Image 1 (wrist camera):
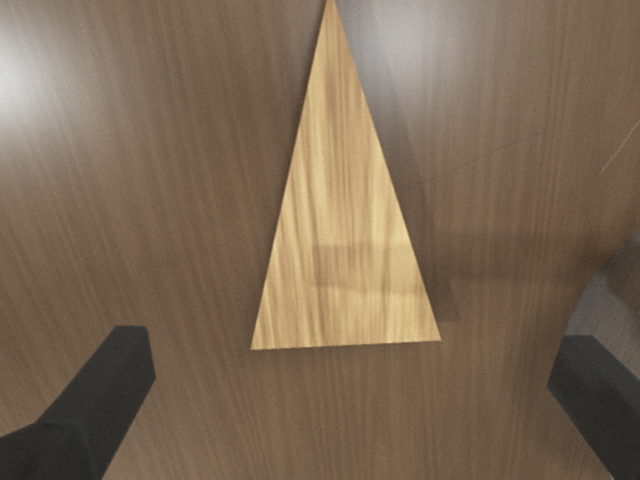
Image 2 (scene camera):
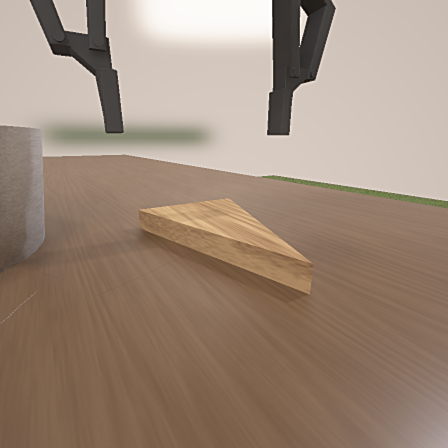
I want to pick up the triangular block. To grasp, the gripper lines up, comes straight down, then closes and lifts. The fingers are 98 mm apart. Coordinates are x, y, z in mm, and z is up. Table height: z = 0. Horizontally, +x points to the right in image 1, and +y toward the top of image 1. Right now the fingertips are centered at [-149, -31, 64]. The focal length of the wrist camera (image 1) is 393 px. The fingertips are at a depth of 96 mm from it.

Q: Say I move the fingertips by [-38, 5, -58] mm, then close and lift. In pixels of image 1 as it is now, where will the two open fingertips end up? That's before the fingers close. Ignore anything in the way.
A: [110, 241] and [372, 247]

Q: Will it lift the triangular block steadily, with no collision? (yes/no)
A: no
